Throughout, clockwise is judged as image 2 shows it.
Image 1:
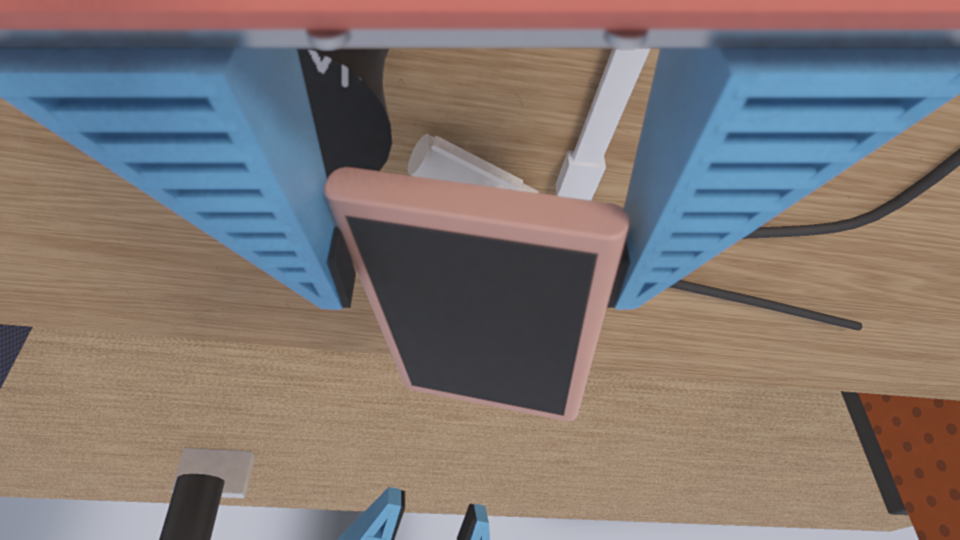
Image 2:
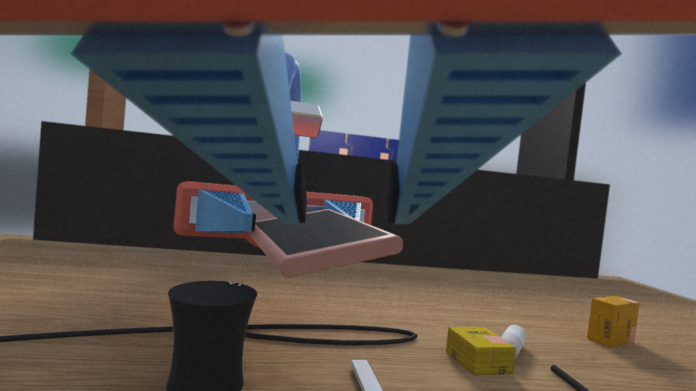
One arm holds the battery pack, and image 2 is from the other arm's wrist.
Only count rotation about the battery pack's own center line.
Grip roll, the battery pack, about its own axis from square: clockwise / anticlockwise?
anticlockwise
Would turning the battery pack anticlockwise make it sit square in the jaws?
no
